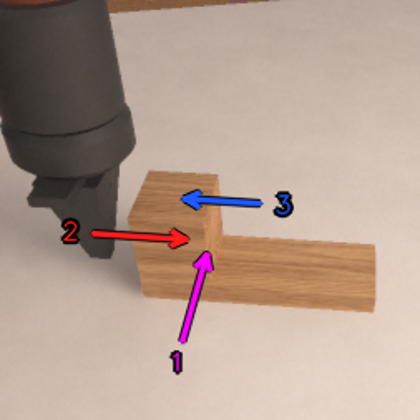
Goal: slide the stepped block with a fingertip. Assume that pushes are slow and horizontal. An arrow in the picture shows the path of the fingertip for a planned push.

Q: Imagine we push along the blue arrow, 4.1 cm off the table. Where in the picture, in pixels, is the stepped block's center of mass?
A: [222, 249]

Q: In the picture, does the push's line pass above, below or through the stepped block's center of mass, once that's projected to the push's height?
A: Above it

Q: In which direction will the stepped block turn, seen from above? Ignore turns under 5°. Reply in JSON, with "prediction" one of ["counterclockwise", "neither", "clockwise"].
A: {"prediction": "counterclockwise"}
